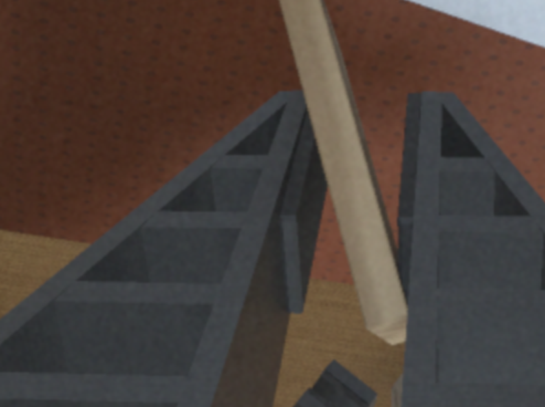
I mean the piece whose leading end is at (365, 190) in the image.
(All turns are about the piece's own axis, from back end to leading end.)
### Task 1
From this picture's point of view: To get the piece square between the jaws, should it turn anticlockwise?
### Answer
no
